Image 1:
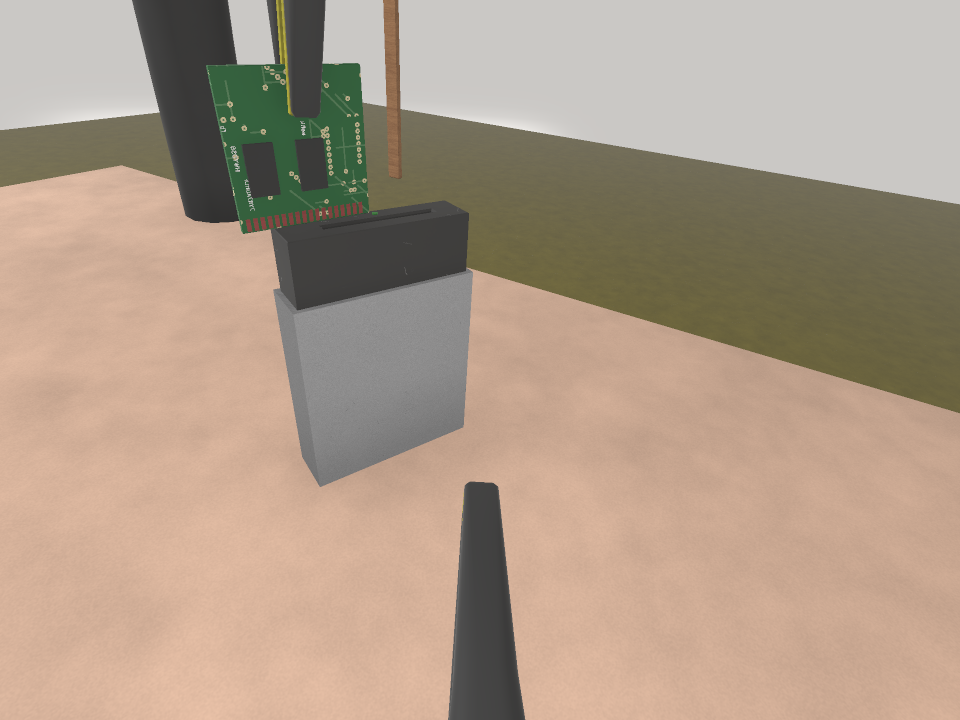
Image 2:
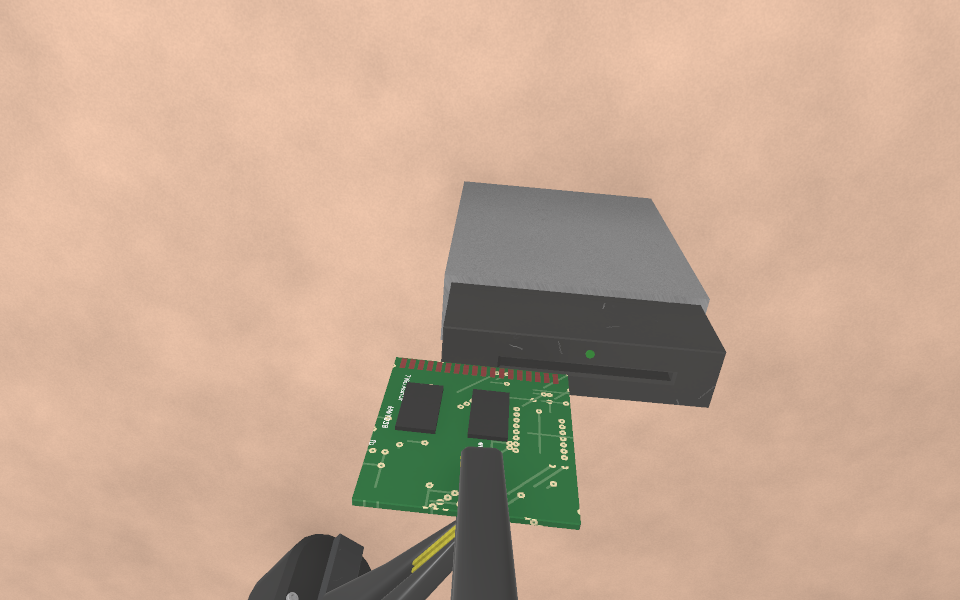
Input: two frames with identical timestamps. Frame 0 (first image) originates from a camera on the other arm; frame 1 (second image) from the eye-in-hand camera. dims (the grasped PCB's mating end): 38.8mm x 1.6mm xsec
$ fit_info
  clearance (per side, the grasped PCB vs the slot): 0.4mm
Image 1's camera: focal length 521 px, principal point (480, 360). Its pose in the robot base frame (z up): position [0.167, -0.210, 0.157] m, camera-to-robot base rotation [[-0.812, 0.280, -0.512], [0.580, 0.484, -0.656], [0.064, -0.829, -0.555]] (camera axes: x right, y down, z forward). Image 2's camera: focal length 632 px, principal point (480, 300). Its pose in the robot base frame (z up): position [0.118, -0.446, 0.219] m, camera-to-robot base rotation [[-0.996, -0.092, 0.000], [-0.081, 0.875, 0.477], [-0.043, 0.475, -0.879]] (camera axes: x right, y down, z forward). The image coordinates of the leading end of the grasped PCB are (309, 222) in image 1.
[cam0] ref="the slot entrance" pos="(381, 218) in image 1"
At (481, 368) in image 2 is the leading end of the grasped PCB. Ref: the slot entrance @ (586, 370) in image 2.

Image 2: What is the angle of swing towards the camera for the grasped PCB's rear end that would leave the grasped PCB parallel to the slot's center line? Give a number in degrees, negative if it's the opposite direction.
2
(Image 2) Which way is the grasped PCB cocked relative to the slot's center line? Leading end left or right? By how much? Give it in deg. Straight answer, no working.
1° right
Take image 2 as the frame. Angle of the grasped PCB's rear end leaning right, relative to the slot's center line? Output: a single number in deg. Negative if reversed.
-1
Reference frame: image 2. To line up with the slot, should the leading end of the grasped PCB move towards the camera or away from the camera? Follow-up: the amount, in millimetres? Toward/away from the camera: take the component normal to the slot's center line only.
4 mm away
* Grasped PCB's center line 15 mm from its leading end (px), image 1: (302, 171)
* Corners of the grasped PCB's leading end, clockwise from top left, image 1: (241, 232), (366, 211), (369, 213), (243, 234)
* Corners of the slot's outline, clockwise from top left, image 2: (501, 358), (673, 374), (671, 382), (500, 367)
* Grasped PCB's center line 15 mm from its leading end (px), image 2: (476, 411)
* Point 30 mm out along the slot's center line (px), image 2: (603, 462)
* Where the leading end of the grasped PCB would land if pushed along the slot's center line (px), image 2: (481, 362)
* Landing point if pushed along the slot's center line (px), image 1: (310, 229)
